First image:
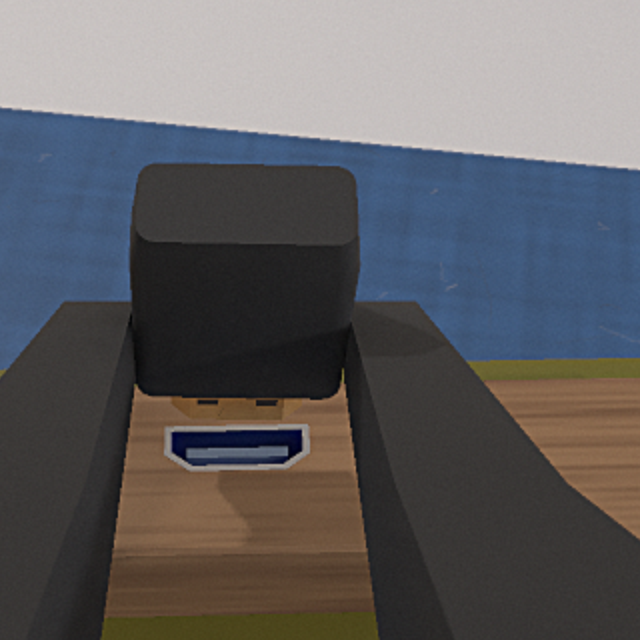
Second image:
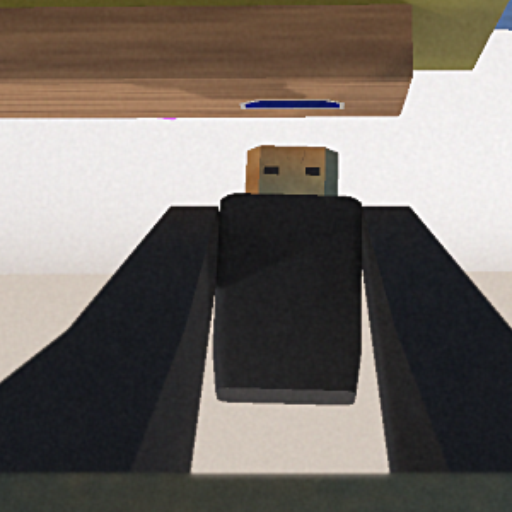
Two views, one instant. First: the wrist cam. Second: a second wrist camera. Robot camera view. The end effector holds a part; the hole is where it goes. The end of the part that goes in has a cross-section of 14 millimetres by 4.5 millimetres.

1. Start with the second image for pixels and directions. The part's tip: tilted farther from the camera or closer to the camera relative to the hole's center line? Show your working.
If it were straight, the part would be seen about 80° from end-on
It's seen about 64° from end-on
Its rear end leans 80 - 64 = 16° closer to the camera, so its tip points farther from the camera
=> farther

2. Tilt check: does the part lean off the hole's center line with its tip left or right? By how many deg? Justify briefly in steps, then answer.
Tip at (292, 151)
30 mm back along its center line: (287, 341)
If it were straight, that would be at (292, 349)
The difference has a component of 5.3 px left
At about 6.86 px/mm, that's 5.3 / 6.86 = 0.8 mm
Its rear end leans asin(0.8 / 30) = 2° that way, so its tip points right
=> 2° right

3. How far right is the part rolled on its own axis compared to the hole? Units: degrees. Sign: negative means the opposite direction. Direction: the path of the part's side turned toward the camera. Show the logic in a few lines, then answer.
Across its tip, its midline runs from (246, 150) to (338, 152)
Matched to the hole, that would run from (247, 151) to (338, 152)
So it's rolled about 2° right
=> 2
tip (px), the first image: (236, 402)
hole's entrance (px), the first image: (237, 447)
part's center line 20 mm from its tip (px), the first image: (241, 307)
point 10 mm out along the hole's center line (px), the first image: (237, 385)
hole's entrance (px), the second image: (292, 104)
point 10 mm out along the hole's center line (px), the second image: (292, 168)
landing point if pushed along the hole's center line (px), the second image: (292, 104)
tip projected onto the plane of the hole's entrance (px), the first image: (236, 448)
